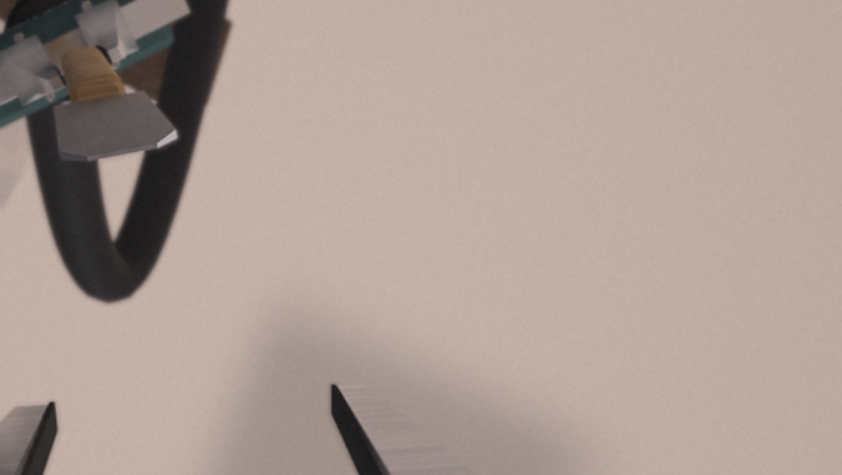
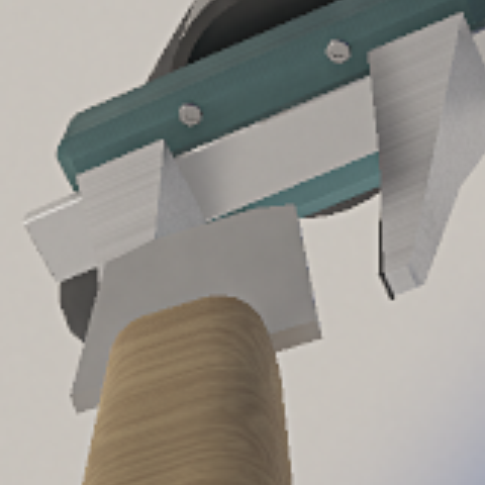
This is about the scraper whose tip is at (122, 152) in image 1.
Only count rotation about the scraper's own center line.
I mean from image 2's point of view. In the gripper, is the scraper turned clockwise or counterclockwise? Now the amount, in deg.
counterclockwise, 15 degrees

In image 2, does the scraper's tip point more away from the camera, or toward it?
away

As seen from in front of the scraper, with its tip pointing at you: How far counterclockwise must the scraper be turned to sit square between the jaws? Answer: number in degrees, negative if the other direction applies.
15

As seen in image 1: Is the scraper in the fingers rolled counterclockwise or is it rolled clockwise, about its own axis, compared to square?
clockwise

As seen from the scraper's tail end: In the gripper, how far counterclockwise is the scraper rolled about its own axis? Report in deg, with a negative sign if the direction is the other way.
15
